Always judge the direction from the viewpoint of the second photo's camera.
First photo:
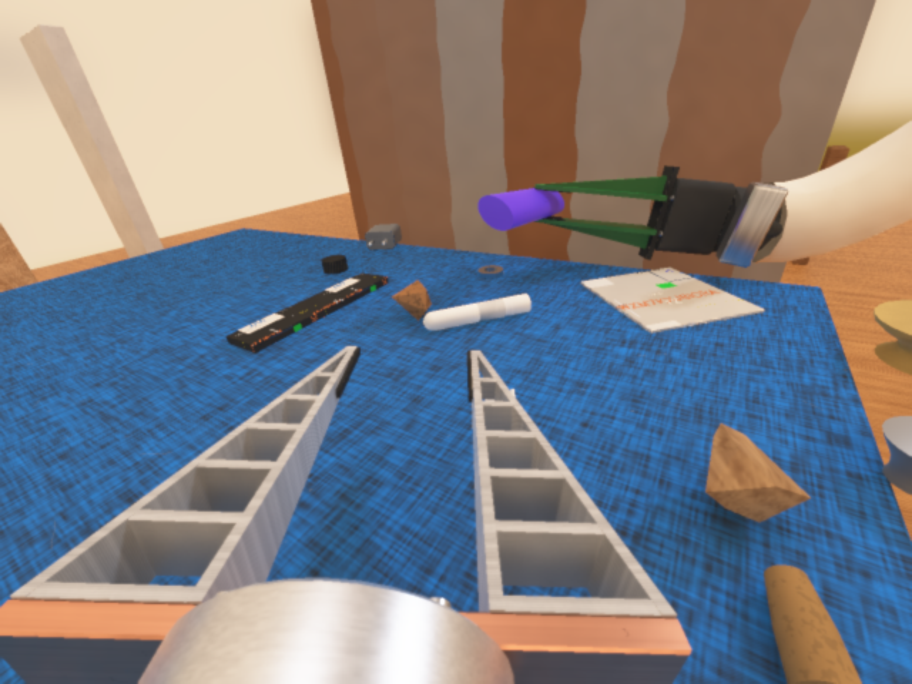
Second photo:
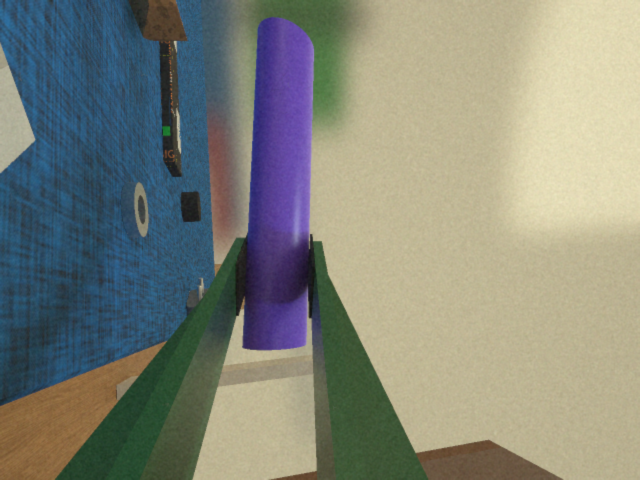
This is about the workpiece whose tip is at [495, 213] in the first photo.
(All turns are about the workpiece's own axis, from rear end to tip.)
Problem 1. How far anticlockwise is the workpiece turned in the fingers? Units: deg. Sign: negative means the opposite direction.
26
